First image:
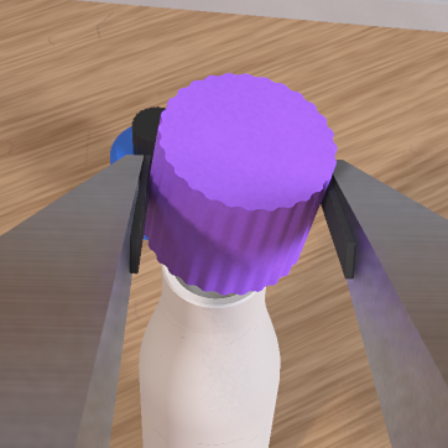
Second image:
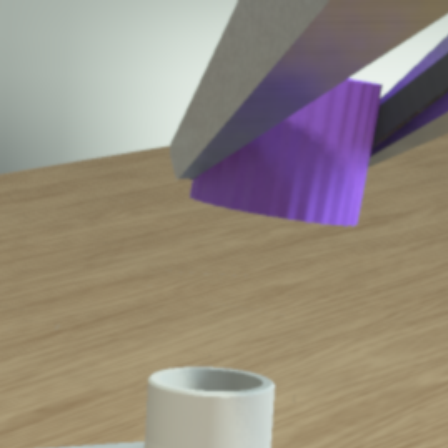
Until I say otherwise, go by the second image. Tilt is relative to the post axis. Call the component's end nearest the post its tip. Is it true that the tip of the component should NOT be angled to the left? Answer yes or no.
yes
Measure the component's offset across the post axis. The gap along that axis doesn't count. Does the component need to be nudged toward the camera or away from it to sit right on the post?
Away from it
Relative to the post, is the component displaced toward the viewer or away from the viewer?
Toward the viewer
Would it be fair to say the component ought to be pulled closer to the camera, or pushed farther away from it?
pushed
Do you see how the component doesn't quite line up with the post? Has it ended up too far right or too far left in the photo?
It's ended up too far right.
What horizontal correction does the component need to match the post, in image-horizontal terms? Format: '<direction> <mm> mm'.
left 8.1 mm
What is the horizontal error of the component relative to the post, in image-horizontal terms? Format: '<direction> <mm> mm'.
right 8.1 mm
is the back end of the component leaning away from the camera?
yes
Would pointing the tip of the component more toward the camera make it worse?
Yes
